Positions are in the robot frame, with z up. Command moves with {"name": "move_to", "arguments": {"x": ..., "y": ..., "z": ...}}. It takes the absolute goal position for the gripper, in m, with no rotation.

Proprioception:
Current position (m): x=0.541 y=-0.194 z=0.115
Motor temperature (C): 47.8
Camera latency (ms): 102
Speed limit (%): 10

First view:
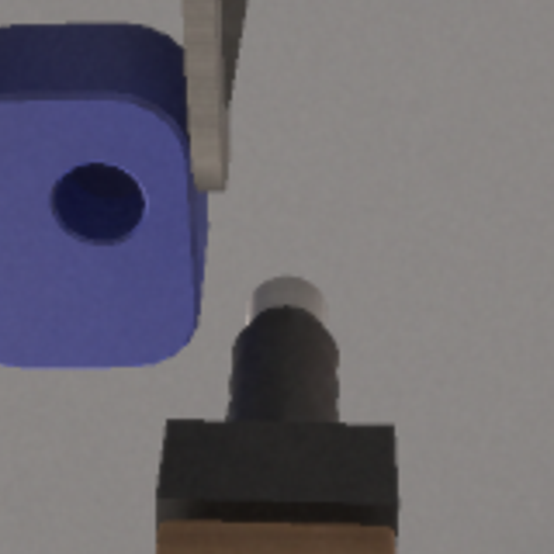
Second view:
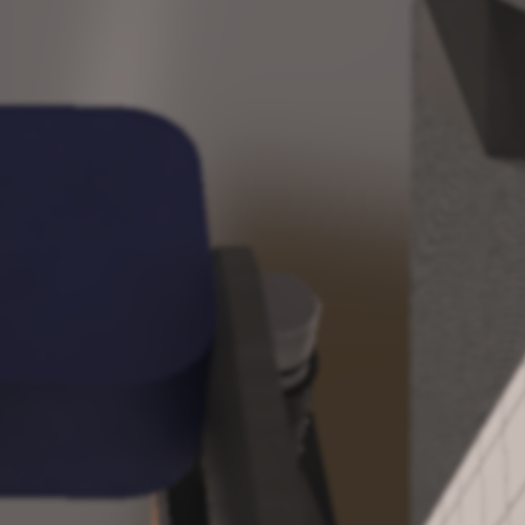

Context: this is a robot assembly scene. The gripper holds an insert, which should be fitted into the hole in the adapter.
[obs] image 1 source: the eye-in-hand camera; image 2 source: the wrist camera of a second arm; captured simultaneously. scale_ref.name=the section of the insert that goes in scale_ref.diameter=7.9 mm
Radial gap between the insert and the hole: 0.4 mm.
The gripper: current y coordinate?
-0.194 m

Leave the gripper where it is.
{"name": "move_to", "arguments": {"x": 0.541, "y": -0.194, "z": 0.115}}
